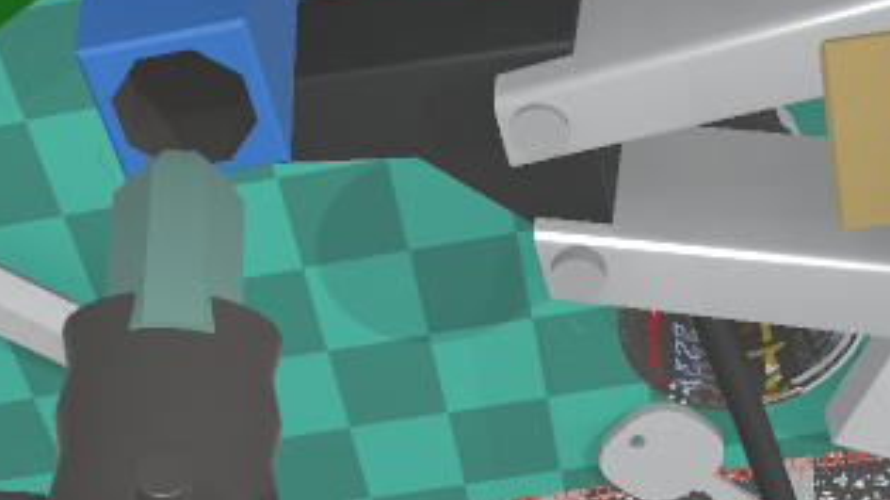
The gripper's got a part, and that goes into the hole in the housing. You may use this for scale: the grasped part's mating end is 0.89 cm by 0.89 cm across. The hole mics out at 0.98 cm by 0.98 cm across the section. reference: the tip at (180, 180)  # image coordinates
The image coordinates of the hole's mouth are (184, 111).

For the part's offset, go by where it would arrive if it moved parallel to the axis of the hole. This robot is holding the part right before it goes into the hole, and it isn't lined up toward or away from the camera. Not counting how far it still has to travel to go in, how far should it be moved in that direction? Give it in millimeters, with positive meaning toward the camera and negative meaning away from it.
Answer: +1.4 mm

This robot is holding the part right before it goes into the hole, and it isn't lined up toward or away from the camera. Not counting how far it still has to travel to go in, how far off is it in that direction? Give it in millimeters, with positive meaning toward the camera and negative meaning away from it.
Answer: -1.4 mm

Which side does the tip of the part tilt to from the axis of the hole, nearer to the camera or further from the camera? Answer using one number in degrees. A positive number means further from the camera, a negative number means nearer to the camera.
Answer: -1

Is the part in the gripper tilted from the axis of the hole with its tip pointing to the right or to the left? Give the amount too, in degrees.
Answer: 2° left

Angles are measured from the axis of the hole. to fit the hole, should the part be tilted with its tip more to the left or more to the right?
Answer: right

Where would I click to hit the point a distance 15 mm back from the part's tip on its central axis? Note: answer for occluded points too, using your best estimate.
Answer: (173, 334)

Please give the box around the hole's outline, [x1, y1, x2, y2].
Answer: [113, 50, 255, 168]

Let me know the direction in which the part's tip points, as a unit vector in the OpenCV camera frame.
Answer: [-0.02, -0.82, 0.57]

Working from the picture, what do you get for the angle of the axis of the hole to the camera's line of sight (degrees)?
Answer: 38

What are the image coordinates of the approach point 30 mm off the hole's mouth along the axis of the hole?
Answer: (154, 415)

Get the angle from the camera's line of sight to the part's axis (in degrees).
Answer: 41

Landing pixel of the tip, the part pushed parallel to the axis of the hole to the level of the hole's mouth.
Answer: (186, 126)
